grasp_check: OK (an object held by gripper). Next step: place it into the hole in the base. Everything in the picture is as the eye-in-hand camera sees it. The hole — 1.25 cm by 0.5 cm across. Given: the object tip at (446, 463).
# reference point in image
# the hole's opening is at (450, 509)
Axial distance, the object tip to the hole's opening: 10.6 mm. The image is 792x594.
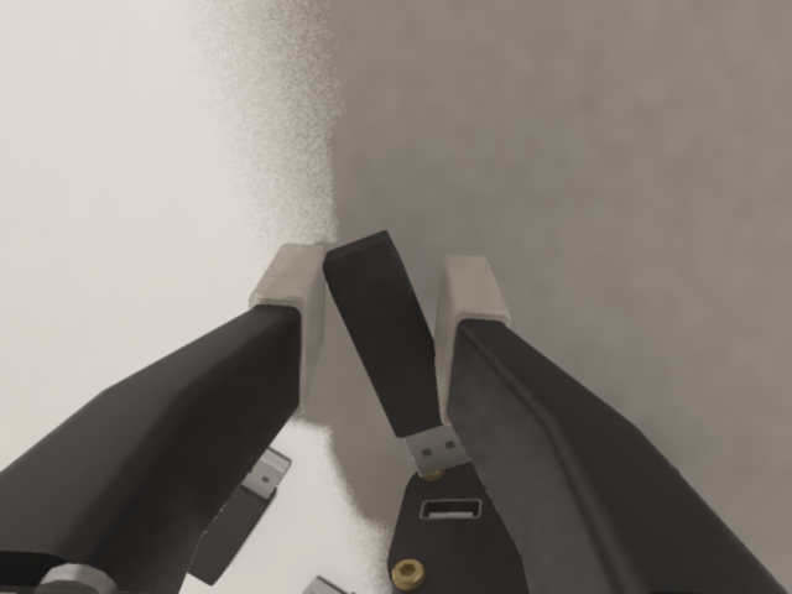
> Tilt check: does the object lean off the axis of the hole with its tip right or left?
Right

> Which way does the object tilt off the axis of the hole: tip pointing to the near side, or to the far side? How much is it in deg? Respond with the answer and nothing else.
Near side, 1 degree

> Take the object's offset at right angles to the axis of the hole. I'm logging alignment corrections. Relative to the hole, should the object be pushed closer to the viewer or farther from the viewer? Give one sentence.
It should be pushed closer to the viewer.

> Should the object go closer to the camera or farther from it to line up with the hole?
Closer

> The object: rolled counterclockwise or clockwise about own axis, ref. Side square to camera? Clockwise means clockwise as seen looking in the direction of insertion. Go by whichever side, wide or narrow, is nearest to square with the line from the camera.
Clockwise

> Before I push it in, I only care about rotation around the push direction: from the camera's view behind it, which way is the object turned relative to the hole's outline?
Counterclockwise

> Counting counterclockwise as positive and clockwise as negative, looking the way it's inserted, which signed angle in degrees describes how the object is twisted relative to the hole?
11°

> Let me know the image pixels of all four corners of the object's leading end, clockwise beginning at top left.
(420, 464), (471, 448), (473, 461), (421, 477)

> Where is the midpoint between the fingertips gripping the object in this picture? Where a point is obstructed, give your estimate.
(381, 299)

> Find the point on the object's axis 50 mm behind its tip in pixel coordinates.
(359, 259)

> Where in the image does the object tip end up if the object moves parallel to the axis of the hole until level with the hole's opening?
(454, 501)

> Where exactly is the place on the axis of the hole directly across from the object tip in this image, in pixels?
(443, 469)
